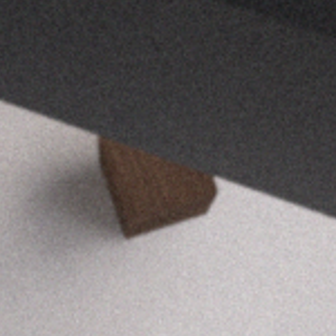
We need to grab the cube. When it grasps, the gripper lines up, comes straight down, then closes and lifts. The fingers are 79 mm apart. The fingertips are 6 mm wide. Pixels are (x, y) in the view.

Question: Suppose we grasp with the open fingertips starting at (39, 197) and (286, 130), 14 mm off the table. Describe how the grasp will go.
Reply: It's held firmly, and lifts cleanly.
